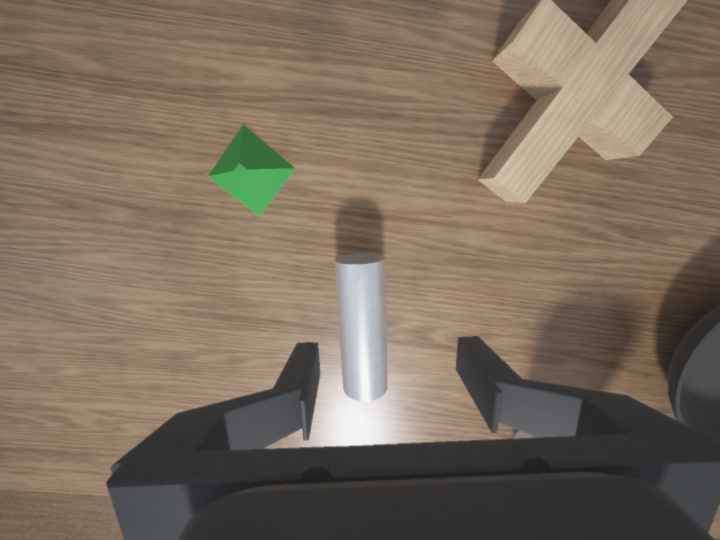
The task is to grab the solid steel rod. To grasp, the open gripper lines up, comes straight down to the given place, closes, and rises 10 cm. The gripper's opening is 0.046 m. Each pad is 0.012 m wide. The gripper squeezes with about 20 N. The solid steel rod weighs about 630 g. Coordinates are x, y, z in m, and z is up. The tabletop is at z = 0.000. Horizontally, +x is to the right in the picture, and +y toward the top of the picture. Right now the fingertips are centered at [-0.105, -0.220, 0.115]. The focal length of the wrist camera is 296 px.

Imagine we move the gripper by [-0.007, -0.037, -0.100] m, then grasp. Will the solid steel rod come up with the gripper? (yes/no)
yes
